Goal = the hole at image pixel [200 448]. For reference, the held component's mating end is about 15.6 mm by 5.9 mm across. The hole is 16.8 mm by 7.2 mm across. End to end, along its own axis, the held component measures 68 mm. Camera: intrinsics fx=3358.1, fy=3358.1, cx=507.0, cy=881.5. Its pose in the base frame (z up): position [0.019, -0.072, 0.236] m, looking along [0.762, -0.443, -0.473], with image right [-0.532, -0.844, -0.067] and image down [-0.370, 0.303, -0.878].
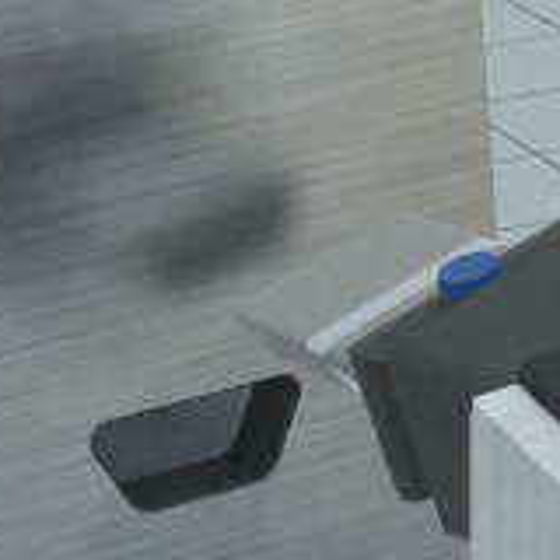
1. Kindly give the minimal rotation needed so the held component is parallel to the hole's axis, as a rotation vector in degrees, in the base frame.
[0, -1, -3]

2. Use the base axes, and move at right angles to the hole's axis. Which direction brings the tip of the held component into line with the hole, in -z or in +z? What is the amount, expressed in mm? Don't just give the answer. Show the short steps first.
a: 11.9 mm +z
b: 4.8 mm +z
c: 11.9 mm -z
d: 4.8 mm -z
Move down in the image ≈ 14.0 mm, along [0.00, 0.62, -0.79]
Move away from the camera ≈ 1.4 mm, along [0.00, -0.79, -0.62]
z: 14.0 × -0.79 + 1.4 × -0.62 = -11.9 mm
Answer: c

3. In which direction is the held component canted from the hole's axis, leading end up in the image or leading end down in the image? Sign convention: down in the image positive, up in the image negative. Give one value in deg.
3

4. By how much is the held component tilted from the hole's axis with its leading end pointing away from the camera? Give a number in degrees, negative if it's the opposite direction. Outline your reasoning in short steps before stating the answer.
Leading end at (327, 294)
20 mm back along its center line: (487, 355)
If it were straight, that would be at (475, 365)
The difference has a component of 7.0 px away from the camera
At about 12.27 px/mm, that's 7.0 / 12.27 = 0.6 mm
Its back end leans asin(0.6 / 20) = 2° that way, so its leading end points towards the camera
Answer: -2

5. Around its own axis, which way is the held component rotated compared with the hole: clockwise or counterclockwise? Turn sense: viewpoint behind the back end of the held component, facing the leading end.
Counterclockwise

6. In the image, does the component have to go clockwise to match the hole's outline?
Yes.

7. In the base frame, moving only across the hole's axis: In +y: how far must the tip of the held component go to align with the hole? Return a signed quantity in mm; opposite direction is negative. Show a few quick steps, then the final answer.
Move down in the image ≈ 14.0 mm, along [0.00, 0.62, -0.79]
Move away from the camera ≈ 1.4 mm, along [0.00, -0.79, -0.62]
y: 14.0 × 0.62 + 1.4 × -0.79 = 7.6 mm
Answer: 7.6

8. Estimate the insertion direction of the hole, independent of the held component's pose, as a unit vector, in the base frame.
[1.00, 0.00, 0.00]

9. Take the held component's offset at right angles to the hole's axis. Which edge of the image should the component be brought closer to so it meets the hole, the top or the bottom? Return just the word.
bottom

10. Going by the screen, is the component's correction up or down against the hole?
The correction is down on the screen.

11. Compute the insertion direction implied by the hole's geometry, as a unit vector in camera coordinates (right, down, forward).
[-0.53, -0.37, 0.76]

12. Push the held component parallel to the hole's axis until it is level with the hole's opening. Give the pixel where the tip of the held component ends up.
(274, 268)

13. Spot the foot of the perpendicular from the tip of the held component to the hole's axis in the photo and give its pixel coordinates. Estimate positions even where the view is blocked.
(251, 477)
